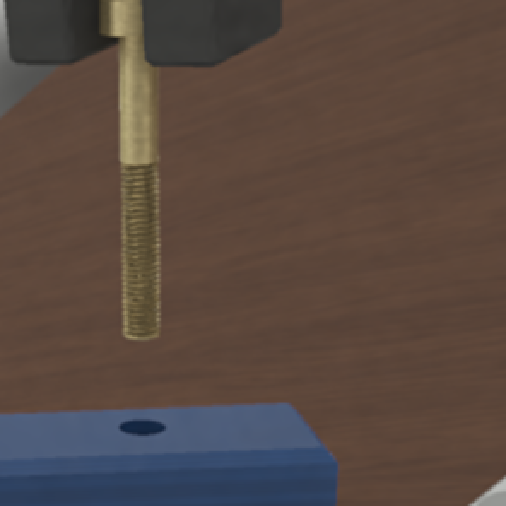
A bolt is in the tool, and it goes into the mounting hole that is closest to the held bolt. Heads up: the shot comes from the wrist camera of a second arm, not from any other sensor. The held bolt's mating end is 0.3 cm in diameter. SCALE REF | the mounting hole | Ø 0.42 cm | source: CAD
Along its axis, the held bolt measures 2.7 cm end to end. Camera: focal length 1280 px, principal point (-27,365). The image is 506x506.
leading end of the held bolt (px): (141,334)
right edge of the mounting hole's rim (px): (166,427)
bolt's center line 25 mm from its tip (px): (137,18)
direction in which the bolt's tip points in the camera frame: [0.06, 0.94, 0.33]
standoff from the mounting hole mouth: 10.0 mm
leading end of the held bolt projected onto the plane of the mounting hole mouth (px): (141,449)
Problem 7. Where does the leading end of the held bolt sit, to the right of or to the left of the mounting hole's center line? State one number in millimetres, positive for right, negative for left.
-0.1
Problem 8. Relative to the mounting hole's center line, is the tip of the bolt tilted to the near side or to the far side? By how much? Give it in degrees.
far side, 2.2°
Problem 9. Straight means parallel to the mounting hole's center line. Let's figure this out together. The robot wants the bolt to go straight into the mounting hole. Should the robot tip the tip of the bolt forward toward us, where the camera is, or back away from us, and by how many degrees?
Forward toward us, 2.2 degrees.
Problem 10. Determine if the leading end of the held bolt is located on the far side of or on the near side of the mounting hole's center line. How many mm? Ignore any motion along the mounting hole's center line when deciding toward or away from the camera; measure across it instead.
near side, 5.3 mm
